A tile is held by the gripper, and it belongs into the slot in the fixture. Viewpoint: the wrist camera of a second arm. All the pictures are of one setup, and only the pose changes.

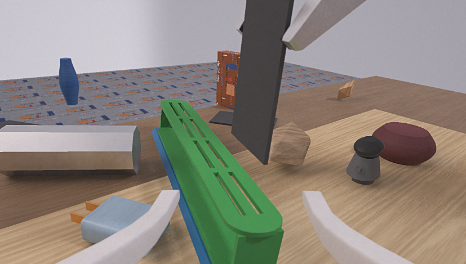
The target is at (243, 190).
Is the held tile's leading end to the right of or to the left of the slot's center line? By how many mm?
2.2 mm left

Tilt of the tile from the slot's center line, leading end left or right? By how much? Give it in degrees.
2° right

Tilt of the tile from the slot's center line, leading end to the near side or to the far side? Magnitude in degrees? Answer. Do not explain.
0°
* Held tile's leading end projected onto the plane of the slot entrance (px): (239, 190)
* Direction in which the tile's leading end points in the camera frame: [-0.11, 0.94, 0.33]

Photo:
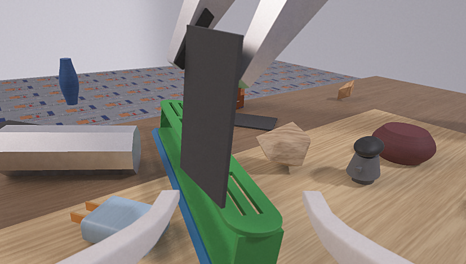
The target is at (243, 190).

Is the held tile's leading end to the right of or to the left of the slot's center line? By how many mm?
23.8 mm left

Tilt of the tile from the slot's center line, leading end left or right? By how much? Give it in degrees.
2° right

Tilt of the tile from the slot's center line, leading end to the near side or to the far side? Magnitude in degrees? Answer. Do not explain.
1° to the far side
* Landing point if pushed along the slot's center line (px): (198, 200)
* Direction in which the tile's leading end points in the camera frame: [-0.10, 0.93, 0.36]
